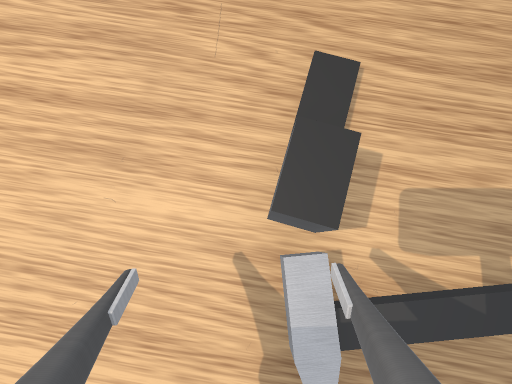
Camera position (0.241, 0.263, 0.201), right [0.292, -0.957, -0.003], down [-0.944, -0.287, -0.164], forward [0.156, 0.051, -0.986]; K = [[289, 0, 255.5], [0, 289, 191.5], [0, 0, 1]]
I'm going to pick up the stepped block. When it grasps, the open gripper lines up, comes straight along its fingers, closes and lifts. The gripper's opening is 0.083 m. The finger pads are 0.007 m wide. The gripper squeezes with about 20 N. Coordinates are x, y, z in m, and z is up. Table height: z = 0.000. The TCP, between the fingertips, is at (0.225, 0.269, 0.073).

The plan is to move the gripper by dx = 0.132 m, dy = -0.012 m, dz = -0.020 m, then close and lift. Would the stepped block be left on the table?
Yes

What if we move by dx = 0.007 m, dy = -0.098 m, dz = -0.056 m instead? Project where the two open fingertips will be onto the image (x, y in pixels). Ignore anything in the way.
(330, 300) and (466, 296)

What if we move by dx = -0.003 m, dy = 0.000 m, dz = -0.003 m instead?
(138, 279) and (327, 274)

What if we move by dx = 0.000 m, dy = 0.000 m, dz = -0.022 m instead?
(155, 269) and (319, 264)

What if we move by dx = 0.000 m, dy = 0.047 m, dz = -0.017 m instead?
(62, 241) and (229, 236)

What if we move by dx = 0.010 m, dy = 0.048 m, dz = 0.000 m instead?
(44, 218) and (231, 212)

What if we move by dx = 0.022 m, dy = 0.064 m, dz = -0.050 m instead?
(87, 199) and (219, 195)
